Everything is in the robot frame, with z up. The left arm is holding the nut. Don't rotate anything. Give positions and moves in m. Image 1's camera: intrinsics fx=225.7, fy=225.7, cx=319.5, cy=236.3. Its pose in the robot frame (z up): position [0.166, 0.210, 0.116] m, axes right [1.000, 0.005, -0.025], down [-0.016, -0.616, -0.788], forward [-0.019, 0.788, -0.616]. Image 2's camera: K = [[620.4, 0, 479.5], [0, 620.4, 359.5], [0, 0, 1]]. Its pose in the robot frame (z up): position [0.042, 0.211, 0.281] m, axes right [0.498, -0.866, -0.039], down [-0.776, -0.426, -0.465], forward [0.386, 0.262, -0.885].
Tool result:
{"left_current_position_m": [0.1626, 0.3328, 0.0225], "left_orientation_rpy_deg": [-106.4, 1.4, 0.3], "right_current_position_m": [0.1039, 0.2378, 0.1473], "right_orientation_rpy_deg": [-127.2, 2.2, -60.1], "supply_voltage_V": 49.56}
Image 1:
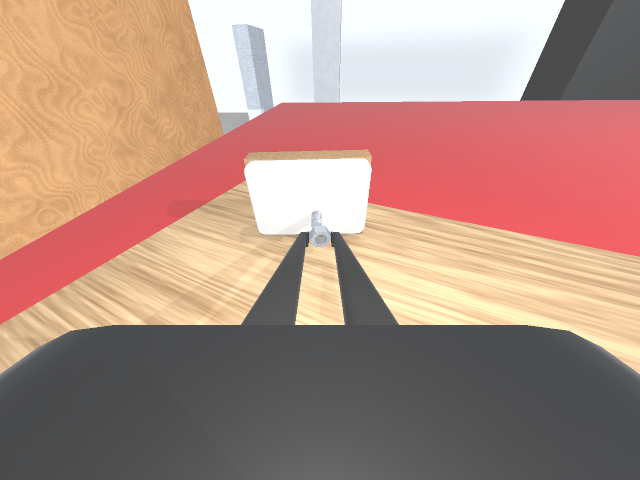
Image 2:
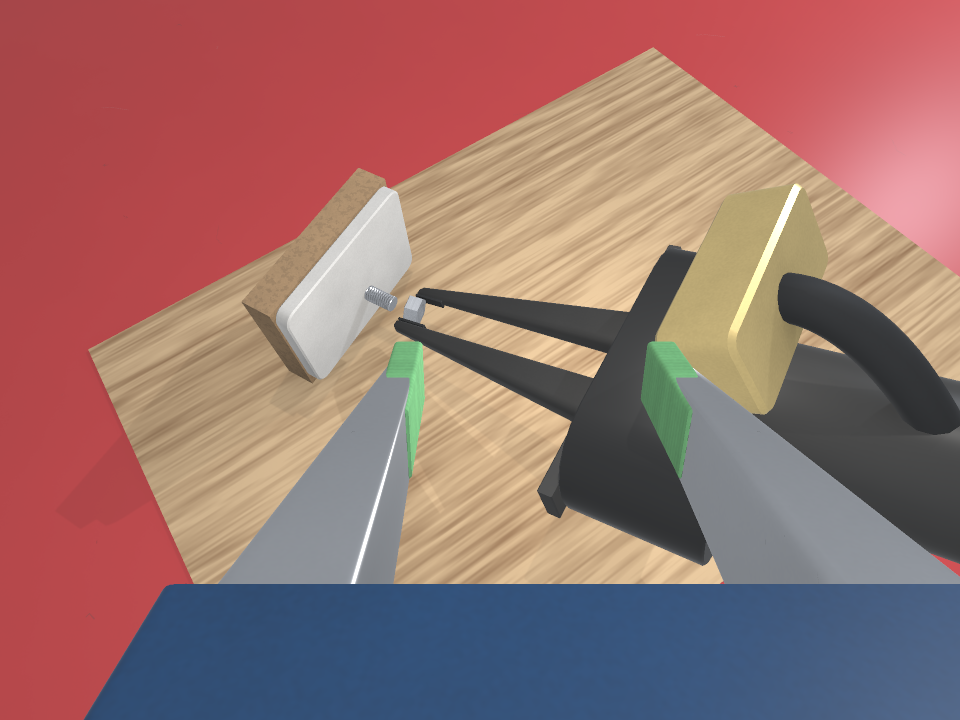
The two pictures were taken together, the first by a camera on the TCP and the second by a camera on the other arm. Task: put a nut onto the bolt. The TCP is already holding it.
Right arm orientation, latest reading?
[-127.2, 2.2, -60.1]

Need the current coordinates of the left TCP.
[0.1626, 0.3328, 0.0225]

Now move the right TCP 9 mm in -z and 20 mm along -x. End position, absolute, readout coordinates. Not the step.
[0.0839, 0.2378, 0.1383]
